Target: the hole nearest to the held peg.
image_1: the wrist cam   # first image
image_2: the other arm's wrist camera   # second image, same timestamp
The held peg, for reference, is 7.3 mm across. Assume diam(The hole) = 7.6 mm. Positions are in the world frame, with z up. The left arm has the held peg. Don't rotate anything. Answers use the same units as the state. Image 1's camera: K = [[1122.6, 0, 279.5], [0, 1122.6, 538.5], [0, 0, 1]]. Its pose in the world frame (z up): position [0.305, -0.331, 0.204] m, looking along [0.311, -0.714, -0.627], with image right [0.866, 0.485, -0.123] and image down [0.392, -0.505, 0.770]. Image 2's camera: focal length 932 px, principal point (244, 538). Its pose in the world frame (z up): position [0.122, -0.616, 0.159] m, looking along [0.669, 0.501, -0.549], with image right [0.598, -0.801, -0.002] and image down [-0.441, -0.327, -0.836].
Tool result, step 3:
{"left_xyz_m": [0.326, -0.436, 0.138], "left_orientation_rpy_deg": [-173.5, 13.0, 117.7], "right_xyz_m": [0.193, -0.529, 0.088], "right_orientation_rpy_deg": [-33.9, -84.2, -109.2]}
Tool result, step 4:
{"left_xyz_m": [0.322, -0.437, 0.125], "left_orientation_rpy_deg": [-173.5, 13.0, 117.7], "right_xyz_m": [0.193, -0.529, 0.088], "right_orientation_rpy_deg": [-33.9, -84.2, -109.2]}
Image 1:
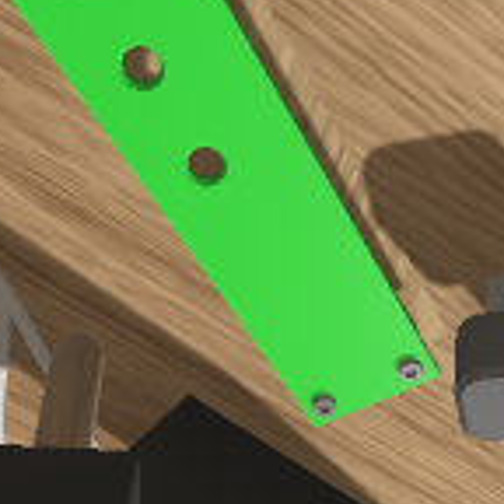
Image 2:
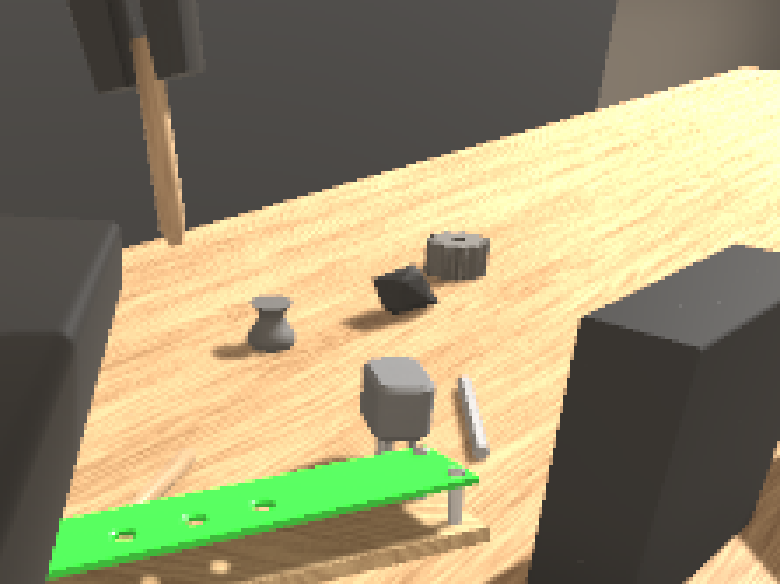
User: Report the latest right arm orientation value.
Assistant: [-33.9, -84.2, -109.2]
